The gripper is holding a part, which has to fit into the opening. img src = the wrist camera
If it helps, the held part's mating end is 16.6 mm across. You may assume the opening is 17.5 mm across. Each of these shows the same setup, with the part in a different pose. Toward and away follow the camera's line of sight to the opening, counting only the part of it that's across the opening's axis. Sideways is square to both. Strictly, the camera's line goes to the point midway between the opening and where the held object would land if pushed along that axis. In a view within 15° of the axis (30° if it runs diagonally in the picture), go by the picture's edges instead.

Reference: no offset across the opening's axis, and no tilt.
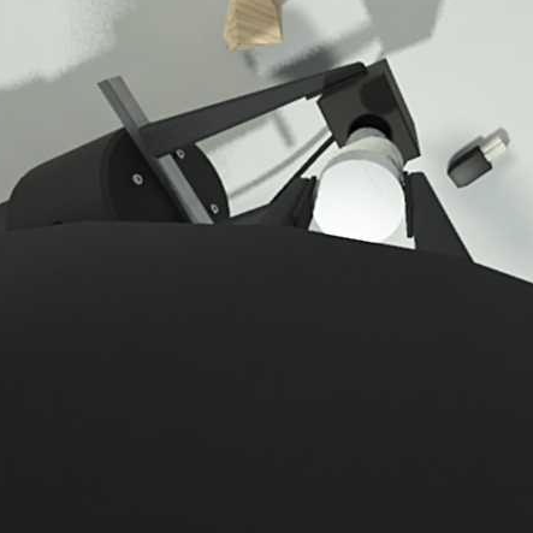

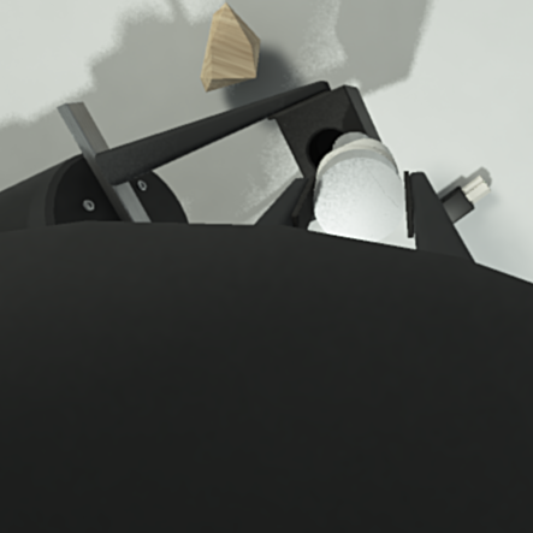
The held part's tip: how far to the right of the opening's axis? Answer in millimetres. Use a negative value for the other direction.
+10.3

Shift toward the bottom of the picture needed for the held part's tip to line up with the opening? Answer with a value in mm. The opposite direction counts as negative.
+0.3
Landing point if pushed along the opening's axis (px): (356, 150)

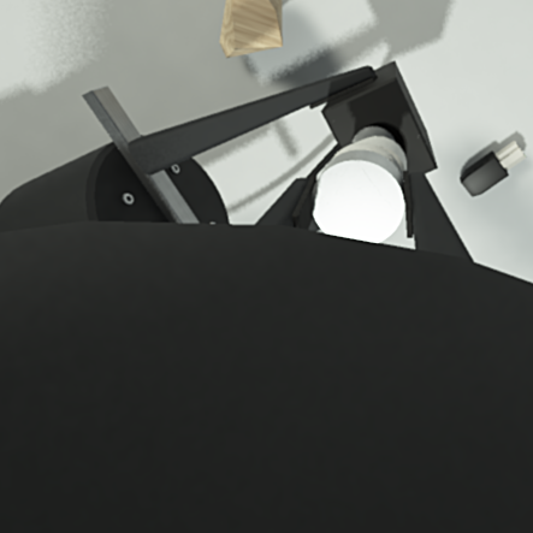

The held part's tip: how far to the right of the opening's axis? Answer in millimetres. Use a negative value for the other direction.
-2.8

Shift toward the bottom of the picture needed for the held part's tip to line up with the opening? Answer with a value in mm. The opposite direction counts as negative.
0.0
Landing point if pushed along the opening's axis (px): (374, 147)

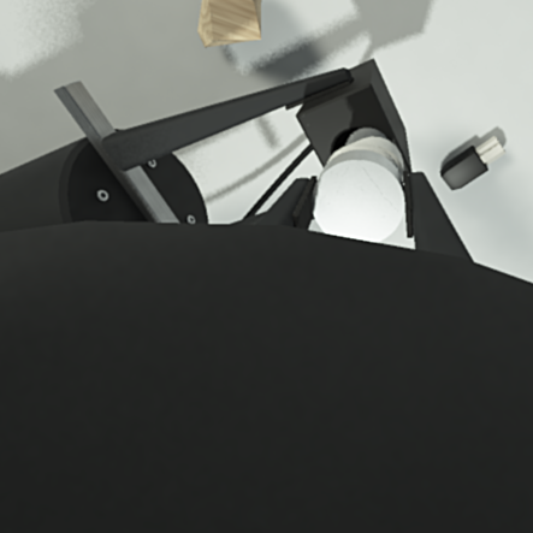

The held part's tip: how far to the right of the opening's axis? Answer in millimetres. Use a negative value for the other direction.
+4.2

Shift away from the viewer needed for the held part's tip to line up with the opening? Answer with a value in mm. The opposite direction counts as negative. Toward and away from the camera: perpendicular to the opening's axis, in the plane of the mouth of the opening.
+2.2
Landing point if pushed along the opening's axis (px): (368, 147)

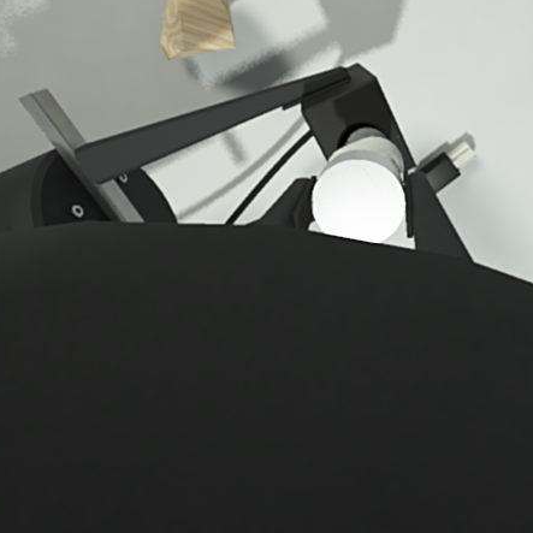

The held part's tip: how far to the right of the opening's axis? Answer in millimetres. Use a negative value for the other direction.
+1.5

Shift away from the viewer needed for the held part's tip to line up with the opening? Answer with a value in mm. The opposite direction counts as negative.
-1.0
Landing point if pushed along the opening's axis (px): (367, 147)

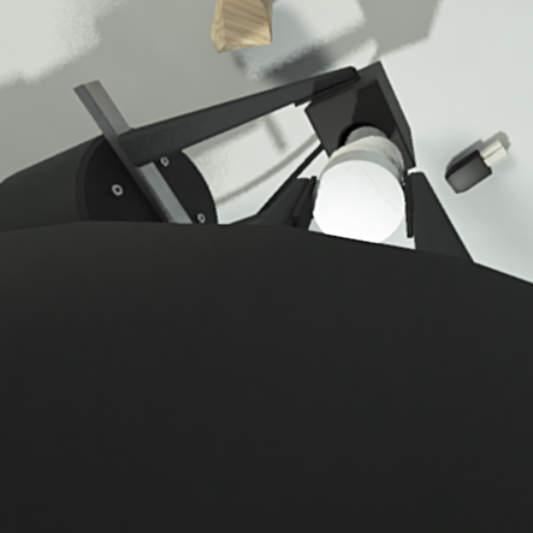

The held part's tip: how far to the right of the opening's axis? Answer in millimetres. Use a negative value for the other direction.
+2.2

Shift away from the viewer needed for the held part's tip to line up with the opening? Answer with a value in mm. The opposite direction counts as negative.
+1.8
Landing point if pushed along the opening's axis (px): (368, 142)

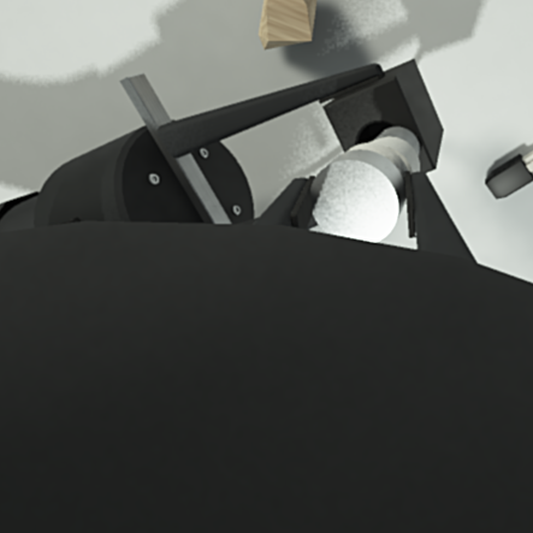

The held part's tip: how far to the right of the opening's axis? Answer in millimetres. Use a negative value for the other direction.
+6.4
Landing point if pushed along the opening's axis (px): (399, 146)

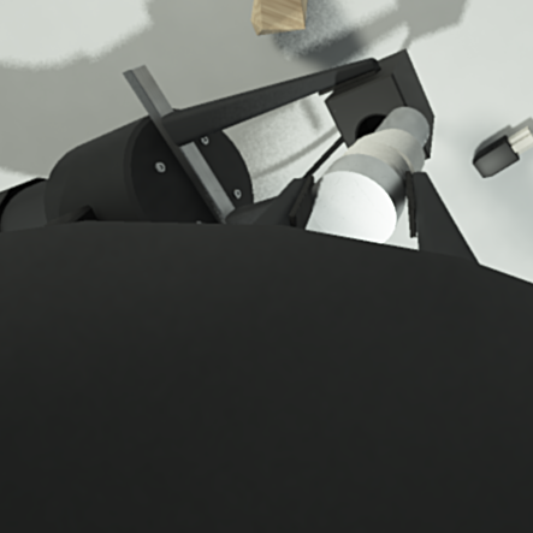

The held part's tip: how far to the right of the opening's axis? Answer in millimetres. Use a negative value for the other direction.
+9.4

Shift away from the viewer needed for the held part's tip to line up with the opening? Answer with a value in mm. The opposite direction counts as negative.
+13.4
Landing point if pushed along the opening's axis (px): (411, 114)
